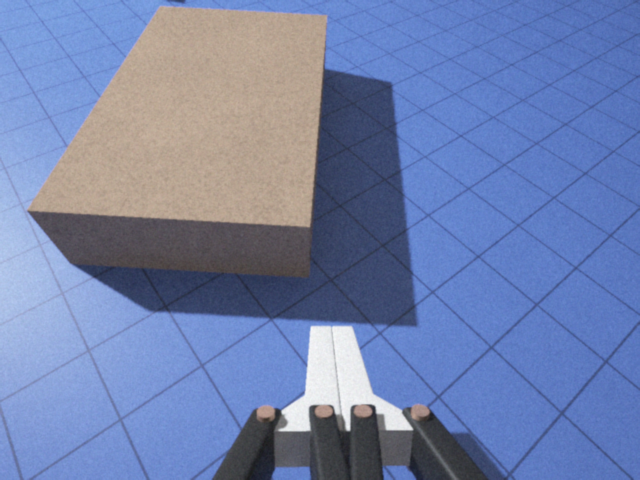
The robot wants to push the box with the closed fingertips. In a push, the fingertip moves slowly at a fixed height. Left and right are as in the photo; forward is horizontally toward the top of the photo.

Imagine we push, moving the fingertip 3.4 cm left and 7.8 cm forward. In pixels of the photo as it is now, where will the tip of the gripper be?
(259, 190)

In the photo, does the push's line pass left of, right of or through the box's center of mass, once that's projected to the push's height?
Through it

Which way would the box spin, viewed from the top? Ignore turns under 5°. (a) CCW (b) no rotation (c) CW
b

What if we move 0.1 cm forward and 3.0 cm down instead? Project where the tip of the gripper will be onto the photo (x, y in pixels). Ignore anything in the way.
(327, 365)

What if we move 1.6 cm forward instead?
(330, 301)

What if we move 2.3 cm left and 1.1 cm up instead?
(270, 326)

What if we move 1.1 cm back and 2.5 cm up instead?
(336, 342)

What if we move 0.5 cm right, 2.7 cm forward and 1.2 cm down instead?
(339, 293)

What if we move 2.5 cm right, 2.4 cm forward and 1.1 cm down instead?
(386, 299)

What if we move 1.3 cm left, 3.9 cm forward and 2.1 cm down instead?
(300, 281)
